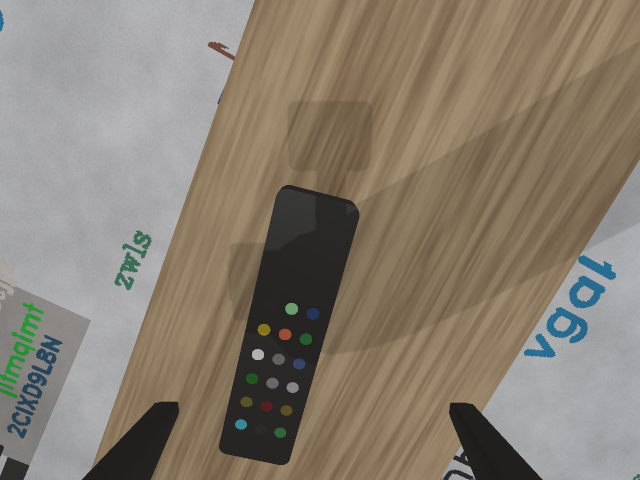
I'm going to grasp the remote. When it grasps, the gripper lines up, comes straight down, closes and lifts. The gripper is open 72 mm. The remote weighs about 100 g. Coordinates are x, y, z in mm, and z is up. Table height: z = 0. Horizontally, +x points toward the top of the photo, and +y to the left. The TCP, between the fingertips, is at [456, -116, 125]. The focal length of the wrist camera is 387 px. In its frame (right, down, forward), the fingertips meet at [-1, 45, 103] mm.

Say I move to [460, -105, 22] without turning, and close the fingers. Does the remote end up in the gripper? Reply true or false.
false
